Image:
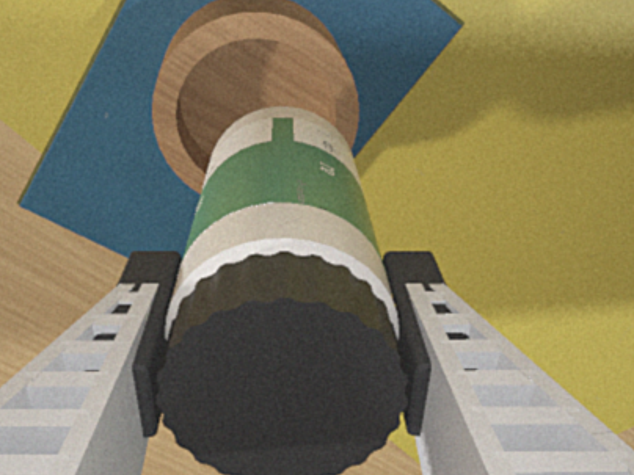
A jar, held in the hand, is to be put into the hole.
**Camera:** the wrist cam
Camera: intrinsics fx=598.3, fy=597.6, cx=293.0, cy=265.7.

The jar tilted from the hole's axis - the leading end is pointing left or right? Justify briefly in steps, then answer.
Leading end at [282, 176]
50 mm back along its center line: [282, 279]
If it were straight, that would be at [298, 296]
The difference has a component of 14.3 px left
At about 5.25 px/mm, that's 14.3 / 5.25 = 2.7 mm
Its back end leans asin(2.7 / 50) = 3° that way, so its leading end points right
So: right

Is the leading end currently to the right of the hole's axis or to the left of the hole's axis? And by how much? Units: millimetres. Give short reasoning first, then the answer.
Leading end at [282, 176], hole at [256, 120]
Gap along the axis ≈ 17.8 mm
Pushed straight in, it lands at [278, 147]
Its miss has a component of 18.8 px right
Scale that way ≈ 3.58 px/mm
Offset = 18.8 / 3.58 = 5.3 mm
So: right, 5.3 mm

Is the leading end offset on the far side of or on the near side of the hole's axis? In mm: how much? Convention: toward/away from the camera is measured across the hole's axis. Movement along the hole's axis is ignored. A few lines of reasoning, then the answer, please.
Leading end at [282, 176], hole at [256, 120]
Gap along the axis ≈ 17.8 mm
Pushed straight in, it lands at [278, 147]
Its miss has a component of 28.3 px to the far side
Scale that way ≈ 3.36 px/mm
Offset = 28.3 / 3.36 = 8.4 mm
So: far side, 8.4 mm
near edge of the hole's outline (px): [247, 38]
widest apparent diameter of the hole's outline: 160 px
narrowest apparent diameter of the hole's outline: 152 px
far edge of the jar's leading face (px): [287, 232]
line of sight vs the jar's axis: 23°
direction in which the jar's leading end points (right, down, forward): [-0.02, -0.52, 0.86]
